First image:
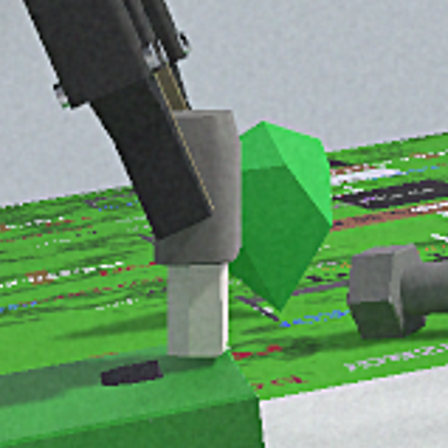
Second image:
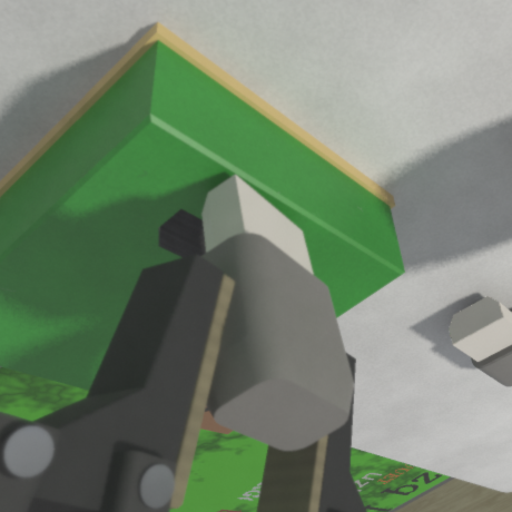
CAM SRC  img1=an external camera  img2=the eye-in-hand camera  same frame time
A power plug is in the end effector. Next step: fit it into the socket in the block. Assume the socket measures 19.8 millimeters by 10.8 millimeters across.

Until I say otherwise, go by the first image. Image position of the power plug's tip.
x=198, y=348
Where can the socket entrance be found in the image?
x=130, y=373
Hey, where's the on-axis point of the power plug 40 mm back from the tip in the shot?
x=197, y=131
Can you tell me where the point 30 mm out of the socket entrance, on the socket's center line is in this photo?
x=112, y=209
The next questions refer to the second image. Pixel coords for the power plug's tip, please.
x=249, y=217
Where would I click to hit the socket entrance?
x=207, y=246
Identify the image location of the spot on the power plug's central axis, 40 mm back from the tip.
x=281, y=397
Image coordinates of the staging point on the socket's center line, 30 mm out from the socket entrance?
x=205, y=380
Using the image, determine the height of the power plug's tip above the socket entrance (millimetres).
2.2 mm
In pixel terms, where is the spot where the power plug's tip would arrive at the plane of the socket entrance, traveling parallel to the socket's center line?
x=248, y=209
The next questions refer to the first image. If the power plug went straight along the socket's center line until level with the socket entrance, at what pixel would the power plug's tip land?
x=200, y=360
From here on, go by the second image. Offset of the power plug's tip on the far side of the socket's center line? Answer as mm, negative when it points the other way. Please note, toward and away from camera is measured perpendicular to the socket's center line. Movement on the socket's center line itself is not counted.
-10.4
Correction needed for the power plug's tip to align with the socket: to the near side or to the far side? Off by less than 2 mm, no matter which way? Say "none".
far side
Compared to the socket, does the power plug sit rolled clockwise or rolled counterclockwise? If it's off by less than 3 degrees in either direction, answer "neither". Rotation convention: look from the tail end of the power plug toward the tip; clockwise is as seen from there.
clockwise
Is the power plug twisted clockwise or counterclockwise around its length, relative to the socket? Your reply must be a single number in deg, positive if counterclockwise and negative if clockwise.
-10
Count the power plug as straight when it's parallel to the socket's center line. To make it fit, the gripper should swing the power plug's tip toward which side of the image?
Right
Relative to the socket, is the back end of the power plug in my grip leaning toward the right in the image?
Yes
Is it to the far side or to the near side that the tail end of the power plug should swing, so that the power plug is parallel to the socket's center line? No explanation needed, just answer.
far side
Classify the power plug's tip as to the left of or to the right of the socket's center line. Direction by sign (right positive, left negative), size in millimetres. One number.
7.5
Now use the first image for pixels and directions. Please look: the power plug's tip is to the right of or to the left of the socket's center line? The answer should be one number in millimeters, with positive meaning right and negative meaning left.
12.8
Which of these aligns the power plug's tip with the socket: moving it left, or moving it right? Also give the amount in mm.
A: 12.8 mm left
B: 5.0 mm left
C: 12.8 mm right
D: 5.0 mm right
A
